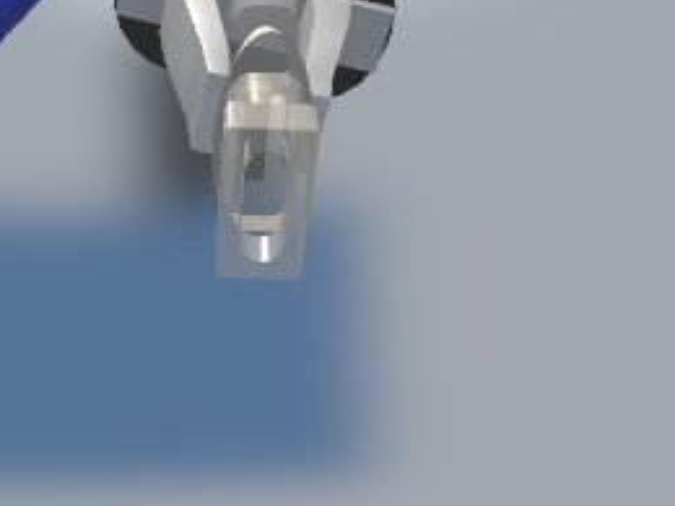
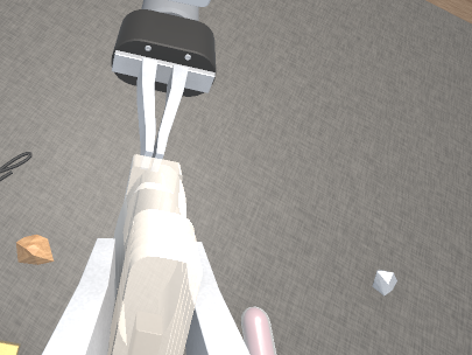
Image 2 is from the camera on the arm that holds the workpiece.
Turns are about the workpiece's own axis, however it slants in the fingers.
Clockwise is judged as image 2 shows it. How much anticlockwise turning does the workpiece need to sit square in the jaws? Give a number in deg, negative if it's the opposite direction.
10.1
